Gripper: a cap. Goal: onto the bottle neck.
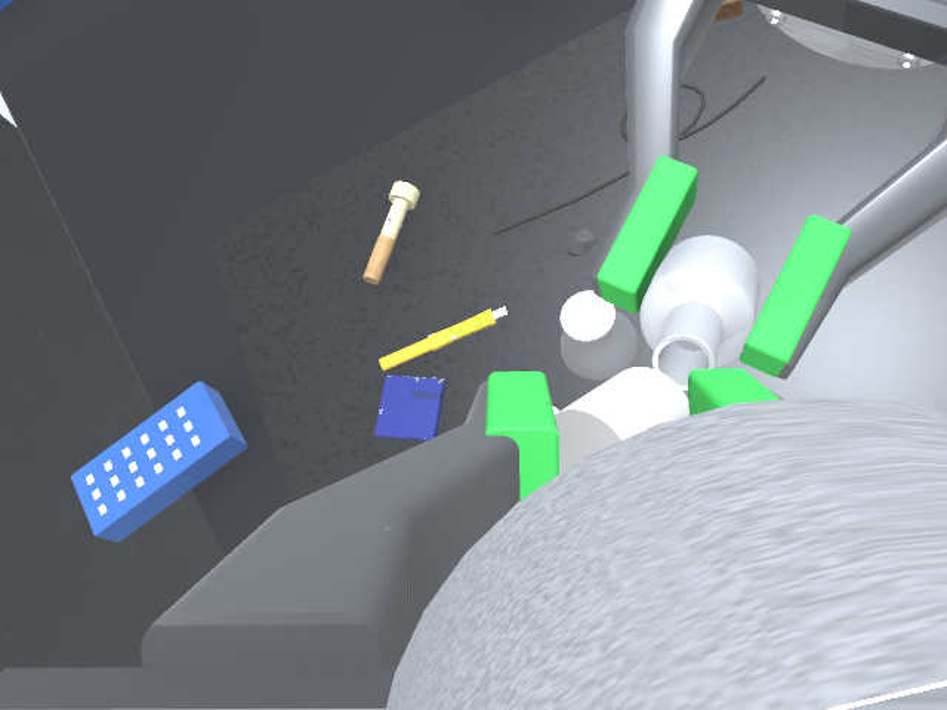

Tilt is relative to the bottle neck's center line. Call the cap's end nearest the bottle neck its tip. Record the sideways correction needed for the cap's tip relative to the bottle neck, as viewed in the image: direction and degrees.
Left, 21°
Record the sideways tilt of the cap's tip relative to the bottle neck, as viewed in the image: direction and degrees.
Right, 21°
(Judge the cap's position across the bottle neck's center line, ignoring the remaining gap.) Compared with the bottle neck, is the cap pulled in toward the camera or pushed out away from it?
Pulled in
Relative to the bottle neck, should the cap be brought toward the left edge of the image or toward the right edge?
It should be brought toward the right edge.
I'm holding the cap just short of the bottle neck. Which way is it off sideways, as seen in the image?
Left.
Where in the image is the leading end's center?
(649, 413)
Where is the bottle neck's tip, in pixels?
(683, 363)
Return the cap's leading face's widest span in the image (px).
101 px
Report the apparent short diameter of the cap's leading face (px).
78 px
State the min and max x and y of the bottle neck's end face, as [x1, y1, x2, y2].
[651, 335, 714, 390]
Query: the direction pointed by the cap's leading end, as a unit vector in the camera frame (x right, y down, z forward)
[0.65, -0.32, 0.69]
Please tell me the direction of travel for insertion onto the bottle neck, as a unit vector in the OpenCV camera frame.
[0.33, -0.41, 0.85]
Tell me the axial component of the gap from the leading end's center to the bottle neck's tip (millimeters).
25 mm
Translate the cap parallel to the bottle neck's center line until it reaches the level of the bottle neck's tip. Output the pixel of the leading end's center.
(670, 352)
